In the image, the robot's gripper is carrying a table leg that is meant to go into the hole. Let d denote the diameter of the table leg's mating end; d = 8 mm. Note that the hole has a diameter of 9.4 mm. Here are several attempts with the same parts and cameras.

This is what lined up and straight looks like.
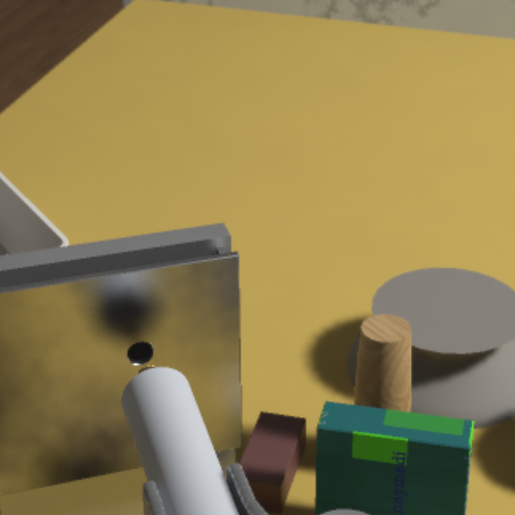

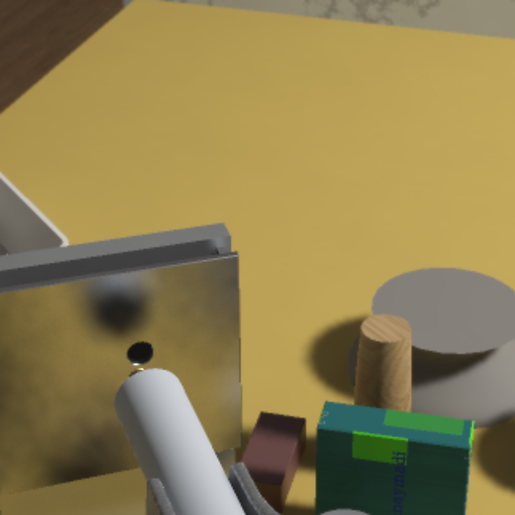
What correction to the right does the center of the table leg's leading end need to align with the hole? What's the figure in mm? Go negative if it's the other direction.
3.4
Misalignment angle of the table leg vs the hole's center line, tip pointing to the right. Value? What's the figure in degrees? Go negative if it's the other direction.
-3.5
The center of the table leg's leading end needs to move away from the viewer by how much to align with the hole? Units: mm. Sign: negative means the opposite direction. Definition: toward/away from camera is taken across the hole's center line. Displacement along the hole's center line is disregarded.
1.5
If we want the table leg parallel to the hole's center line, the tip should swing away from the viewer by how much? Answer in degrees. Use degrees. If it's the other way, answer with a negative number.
0.0
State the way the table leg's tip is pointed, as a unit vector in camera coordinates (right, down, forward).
[-0.38, -0.44, 0.82]
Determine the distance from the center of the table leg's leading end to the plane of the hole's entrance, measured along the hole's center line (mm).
14.6

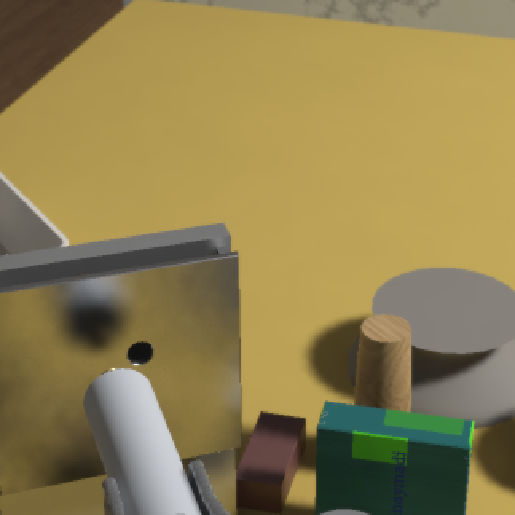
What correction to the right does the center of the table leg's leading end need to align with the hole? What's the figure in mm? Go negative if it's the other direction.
12.5
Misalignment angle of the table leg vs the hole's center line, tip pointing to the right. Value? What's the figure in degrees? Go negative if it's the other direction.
-1.5
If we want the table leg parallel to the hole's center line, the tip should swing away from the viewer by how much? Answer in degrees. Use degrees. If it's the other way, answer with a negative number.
-2.1
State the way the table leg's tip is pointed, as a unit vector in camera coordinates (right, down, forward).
[-0.34, -0.42, 0.84]
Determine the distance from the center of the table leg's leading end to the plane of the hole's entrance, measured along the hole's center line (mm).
10.7

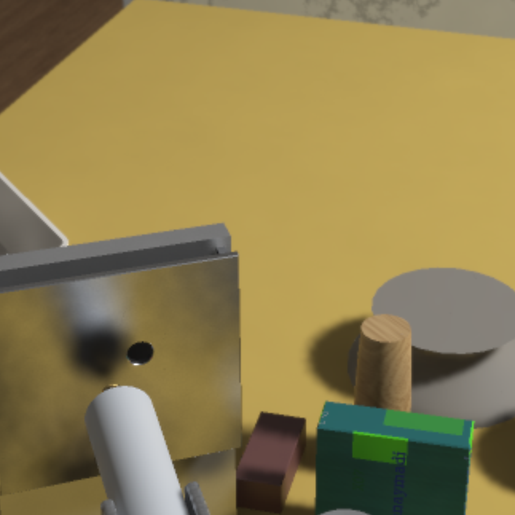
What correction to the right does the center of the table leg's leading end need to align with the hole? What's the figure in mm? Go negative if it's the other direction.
13.6
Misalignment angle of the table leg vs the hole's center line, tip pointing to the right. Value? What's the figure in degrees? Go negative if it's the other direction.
0.0
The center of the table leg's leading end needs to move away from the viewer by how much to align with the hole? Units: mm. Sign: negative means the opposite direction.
-7.1
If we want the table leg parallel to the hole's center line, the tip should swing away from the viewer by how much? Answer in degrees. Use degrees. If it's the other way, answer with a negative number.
0.0
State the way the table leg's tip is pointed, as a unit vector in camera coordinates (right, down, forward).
[-0.32, -0.46, 0.83]
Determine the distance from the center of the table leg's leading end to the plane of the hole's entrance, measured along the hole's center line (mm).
6.6

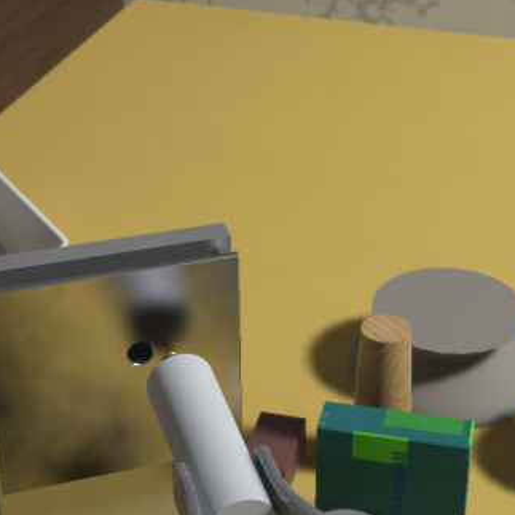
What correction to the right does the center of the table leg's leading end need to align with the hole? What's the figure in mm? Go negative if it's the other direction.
-9.0
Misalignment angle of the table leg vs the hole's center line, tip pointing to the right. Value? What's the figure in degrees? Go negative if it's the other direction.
-0.9
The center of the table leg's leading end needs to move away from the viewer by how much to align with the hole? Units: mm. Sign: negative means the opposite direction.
-4.3
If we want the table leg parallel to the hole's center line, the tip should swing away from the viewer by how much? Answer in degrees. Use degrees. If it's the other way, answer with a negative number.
-0.2
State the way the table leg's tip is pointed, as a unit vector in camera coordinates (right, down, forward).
[-0.34, -0.45, 0.83]
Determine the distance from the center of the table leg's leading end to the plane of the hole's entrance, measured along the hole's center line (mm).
5.4

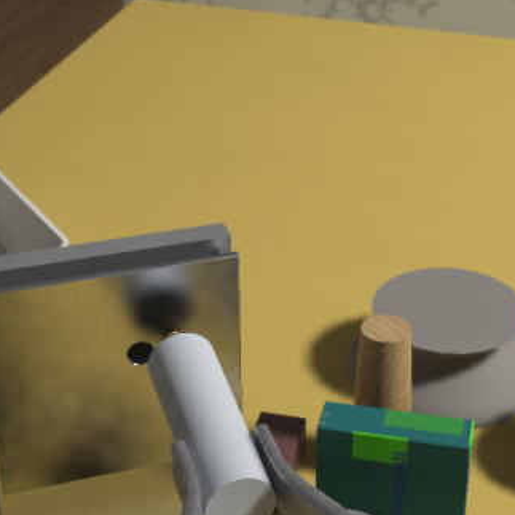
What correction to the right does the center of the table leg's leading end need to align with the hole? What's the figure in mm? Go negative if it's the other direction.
-12.1
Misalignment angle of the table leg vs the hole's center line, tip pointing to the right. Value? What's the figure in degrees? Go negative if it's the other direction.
0.0
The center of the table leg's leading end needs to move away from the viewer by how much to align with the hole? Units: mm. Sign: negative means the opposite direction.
2.3
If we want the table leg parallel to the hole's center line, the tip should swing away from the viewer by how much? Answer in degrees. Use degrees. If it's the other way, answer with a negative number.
0.0
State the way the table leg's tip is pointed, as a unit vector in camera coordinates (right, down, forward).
[-0.32, -0.46, 0.83]
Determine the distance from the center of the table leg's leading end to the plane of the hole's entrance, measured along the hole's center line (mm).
3.5

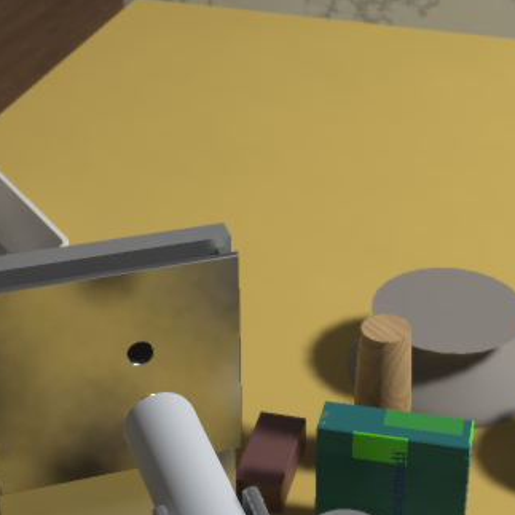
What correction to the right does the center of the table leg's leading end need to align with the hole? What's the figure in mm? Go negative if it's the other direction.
2.7
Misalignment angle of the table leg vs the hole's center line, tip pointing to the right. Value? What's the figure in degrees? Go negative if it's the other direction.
-3.1
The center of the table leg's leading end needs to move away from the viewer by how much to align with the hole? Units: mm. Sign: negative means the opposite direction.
6.3
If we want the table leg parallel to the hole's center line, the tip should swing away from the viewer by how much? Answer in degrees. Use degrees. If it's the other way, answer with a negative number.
-3.9
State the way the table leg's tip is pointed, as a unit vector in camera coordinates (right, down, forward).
[-0.36, -0.38, 0.85]
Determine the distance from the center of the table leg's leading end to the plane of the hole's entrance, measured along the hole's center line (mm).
36.5

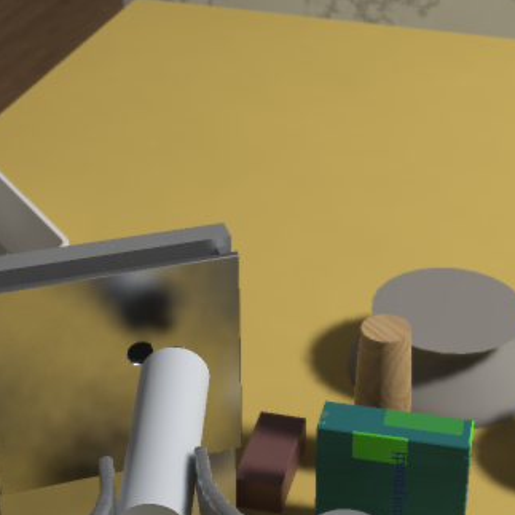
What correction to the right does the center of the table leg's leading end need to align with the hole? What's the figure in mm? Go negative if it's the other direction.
-12.2
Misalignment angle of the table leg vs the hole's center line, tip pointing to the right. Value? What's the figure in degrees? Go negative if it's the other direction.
17.3
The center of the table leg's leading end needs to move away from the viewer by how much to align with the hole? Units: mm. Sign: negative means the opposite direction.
0.4
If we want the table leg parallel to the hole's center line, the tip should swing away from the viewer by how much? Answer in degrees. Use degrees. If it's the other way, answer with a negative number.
-5.1
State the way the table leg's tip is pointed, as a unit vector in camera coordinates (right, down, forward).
[-0.01, -0.47, 0.88]
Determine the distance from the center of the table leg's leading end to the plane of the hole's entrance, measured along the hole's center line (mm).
9.0
